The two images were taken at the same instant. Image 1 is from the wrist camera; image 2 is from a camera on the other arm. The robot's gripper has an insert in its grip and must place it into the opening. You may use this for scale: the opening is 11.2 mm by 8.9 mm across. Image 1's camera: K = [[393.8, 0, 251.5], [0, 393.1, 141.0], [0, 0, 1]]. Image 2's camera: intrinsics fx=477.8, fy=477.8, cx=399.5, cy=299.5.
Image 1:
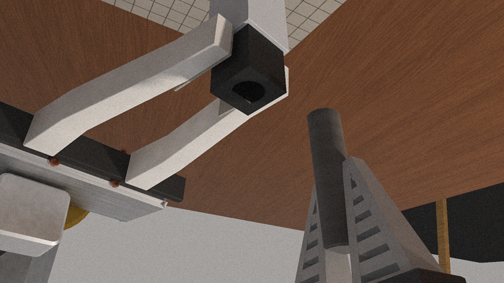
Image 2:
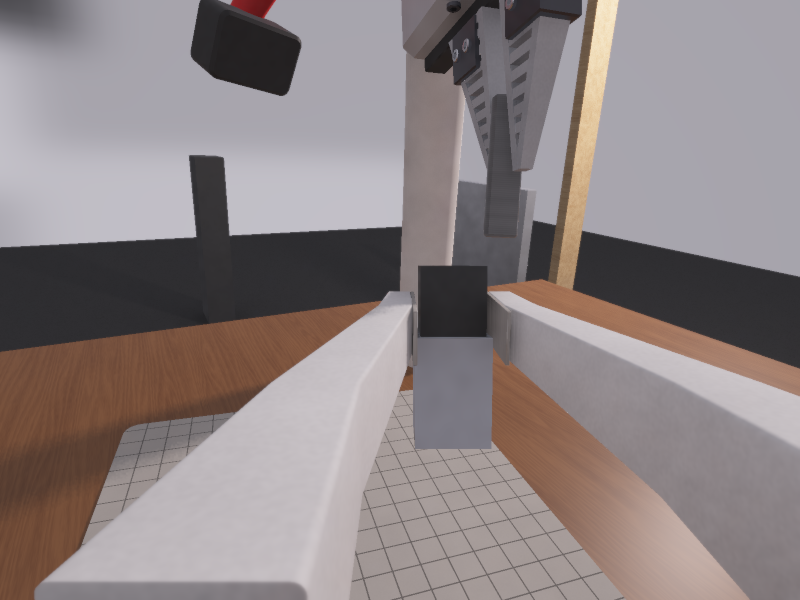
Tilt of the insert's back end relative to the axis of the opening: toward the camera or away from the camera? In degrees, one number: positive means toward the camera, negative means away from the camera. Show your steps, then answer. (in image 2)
If it were straight, the insert would be seen about 93° from end-on
It's seen about 92° from end-on
Its back end leans 93 - 92 = 1° toward the camera, so its leading end points away from the camera
Final answer: 1

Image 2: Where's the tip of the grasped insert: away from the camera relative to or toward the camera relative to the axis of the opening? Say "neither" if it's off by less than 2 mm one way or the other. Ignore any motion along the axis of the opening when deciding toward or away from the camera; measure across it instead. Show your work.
Image 2: leading end at (499, 237), opening at (450, 265)
Image 1: leading end at (322, 116), opening at (248, 92)
Let g be the gap along the axis, d the offset away from image 2's camera, and s the offset to the right in image 2
s ≈ 14.8 mm
In image 2 it looks 9.3 mm out along the axis: 1.0 g + 0.01 d = 9.3
In image 1 it looks 24.0 mm across the axis (right is positive): 0.82 d + 0.57 s = 24.0
Solving: g = 9.1 mm, d = 19.0 mm
Final answer: away

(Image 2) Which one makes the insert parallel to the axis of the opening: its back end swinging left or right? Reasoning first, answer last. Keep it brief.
Leading end at (499, 237)
30 mm back along its center line: (506, 141)
If it were straight, that would be at (501, 142)
The difference has a component of 5.0 px right
At about 3.22 px/mm, that's 5.0 / 3.22 = 1.6 mm
Its back end leans asin(1.6 / 30) = 3° that way, so its leading end points left
Final answer: left

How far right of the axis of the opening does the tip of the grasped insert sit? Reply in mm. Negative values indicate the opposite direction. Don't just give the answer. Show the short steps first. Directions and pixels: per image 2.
Leading end at (499, 237), opening at (450, 265)
Gap along the axis ≈ 9.1 mm
Pushed straight in, it lands at (499, 265)
Its miss has a component of 48.6 px right
Scale that way ≈ 3.29 px/mm
Offset = 48.6 / 3.29 = 14.8 mm
Final answer: 14.8
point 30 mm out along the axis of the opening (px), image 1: (249, 171)
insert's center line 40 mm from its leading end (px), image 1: (340, 236)
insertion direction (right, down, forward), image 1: [-0.01, -0.84, 0.55]
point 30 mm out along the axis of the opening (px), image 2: (451, 160)
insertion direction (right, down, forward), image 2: [0.00, 1.00, 0.08]
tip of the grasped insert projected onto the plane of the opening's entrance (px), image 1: (319, 94)

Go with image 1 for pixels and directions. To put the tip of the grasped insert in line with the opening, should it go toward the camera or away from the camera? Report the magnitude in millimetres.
toward, 4.1 mm

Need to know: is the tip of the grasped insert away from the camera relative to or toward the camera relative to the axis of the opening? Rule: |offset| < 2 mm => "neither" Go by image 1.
away

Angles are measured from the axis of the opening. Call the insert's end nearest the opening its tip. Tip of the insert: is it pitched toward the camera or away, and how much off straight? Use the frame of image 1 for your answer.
Toward, 3°

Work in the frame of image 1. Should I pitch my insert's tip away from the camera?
Yes.
